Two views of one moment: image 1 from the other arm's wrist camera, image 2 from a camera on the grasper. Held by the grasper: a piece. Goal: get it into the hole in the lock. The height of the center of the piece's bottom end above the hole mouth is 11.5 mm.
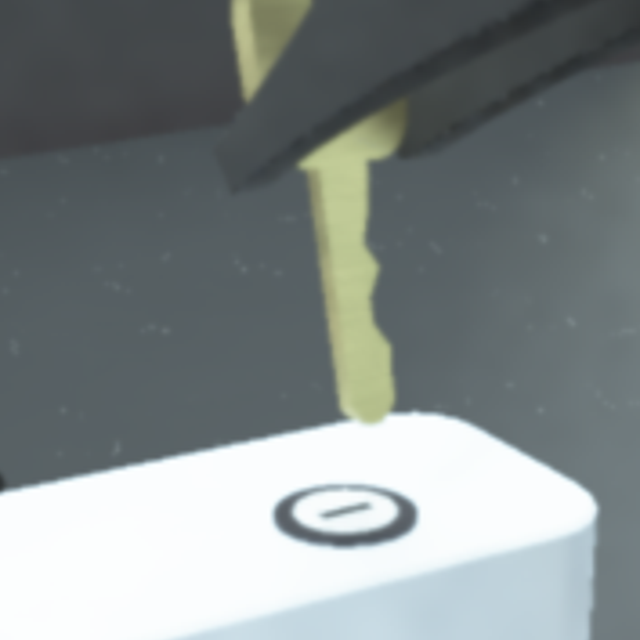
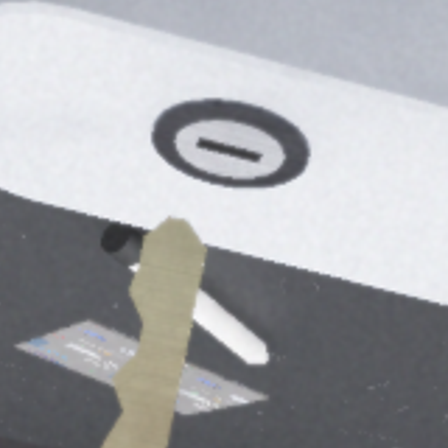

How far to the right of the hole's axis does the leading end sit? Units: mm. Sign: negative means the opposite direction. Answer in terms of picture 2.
-5

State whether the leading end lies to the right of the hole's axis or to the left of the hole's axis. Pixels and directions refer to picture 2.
left

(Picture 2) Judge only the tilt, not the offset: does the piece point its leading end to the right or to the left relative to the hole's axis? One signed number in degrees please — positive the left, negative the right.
-1

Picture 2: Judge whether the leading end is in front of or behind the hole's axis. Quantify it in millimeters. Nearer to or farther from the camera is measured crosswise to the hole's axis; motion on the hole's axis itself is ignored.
in front, 1 mm

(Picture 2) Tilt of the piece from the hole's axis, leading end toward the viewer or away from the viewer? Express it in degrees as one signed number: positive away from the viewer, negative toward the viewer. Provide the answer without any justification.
-12

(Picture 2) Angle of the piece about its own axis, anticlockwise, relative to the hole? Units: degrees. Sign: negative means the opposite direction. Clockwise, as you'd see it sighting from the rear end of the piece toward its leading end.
+10
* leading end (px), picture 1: (372, 425)
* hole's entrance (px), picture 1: (345, 510)
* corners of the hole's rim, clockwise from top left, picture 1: (313, 513), (366, 501), (377, 508), (323, 520)
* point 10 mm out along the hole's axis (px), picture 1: (343, 442)
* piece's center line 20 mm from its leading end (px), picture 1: (351, 273)
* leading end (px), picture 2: (178, 220)
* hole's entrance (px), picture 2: (229, 150)
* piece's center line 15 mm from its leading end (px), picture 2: (152, 341)
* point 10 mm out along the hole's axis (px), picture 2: (217, 218)
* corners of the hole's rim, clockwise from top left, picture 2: (199, 136), (264, 153), (258, 163), (194, 146)
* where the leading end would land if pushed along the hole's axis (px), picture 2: (194, 141)
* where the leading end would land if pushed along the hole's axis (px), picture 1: (374, 503)

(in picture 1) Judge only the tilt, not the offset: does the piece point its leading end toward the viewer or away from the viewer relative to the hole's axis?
toward

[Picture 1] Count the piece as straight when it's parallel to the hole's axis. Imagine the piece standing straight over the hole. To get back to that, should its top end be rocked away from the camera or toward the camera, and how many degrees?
Toward the camera, 10 degrees.
